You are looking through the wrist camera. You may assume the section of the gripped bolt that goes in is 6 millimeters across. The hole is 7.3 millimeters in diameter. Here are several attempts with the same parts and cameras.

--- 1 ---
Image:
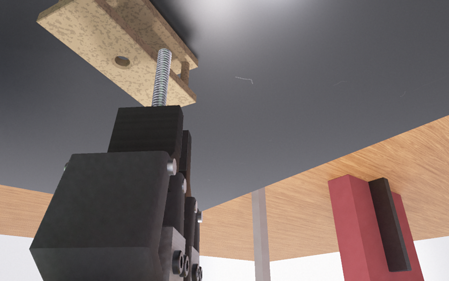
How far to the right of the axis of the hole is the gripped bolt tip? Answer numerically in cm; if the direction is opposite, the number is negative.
1.83
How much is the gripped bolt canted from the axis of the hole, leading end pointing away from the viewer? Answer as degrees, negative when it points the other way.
0
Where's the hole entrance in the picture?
(122, 62)
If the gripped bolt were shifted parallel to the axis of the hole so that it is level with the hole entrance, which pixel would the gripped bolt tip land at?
(165, 49)

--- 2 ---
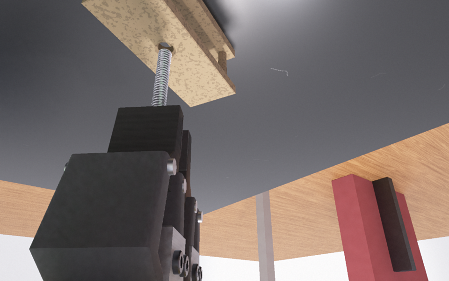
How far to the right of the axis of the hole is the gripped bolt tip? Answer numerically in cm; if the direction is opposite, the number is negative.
0.00
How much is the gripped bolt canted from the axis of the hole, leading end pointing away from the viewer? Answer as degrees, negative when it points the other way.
0
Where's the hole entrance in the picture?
(165, 50)
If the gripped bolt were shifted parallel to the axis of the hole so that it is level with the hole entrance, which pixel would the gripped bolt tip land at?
(165, 50)

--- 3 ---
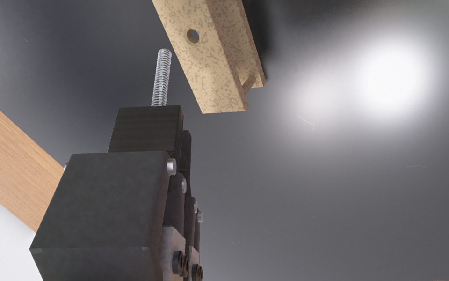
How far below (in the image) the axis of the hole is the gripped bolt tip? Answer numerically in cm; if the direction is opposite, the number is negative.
-0.15
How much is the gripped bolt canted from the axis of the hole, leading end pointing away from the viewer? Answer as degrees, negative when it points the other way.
8
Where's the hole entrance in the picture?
(191, 37)
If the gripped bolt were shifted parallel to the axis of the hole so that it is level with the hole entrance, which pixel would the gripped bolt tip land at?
(187, 36)

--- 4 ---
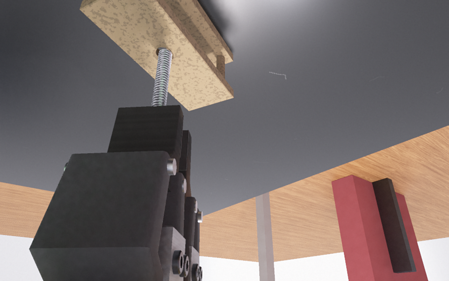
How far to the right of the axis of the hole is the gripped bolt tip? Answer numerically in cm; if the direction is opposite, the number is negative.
0.08
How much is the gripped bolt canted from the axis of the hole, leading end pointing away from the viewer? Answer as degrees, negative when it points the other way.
0
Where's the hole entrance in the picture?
(163, 54)
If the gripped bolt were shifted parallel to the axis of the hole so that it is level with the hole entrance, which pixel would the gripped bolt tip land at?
(165, 52)
